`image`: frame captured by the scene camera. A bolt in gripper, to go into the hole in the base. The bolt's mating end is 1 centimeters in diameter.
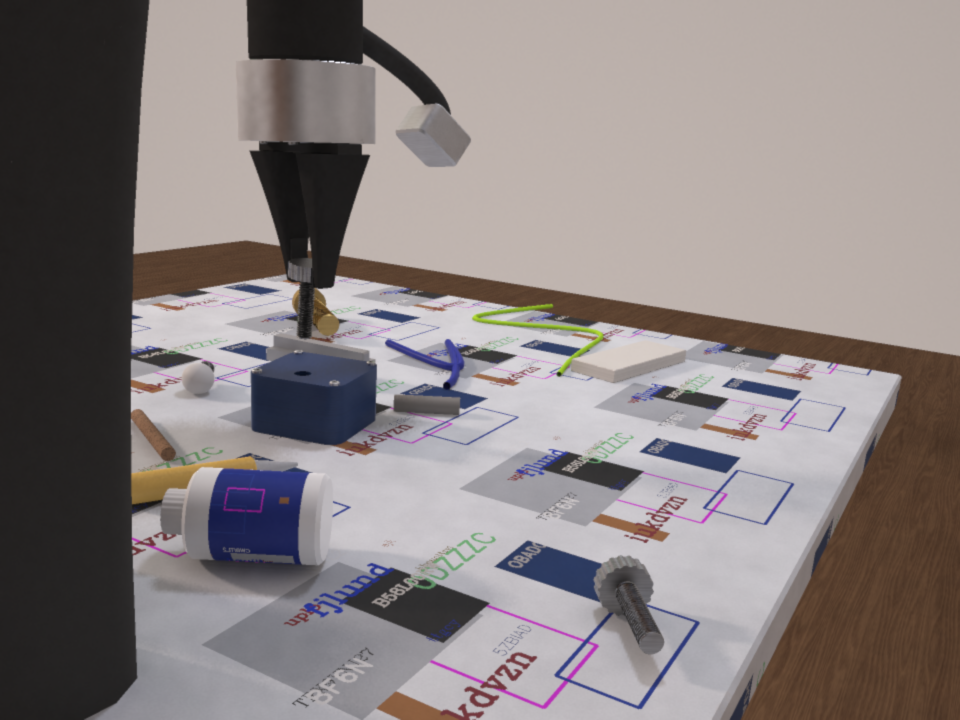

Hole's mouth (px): (302, 373)
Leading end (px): (304, 336)
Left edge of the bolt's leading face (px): (296, 336)
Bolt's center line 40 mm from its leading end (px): (307, 275)
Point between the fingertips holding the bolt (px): (310, 284)
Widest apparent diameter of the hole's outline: 17 px
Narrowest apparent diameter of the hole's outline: 5 px
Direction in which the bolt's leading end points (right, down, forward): [-0.13, 0.93, 0.34]
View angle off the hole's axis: 73°
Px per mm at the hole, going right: 1.6
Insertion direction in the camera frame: [-0.06, 0.96, 0.27]
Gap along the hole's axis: 22.0 mm
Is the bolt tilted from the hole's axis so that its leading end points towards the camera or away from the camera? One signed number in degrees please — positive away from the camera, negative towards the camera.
5
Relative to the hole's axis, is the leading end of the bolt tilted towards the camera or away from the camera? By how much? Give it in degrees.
Away, 5°
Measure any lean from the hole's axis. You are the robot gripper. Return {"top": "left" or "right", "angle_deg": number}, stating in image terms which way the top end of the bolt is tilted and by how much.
{"top": "right", "angle_deg": 3}
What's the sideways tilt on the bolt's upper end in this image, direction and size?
Right, 3°
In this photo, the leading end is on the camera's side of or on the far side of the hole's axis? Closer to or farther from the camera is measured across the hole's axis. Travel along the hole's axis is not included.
Far side
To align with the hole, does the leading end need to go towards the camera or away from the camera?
Towards
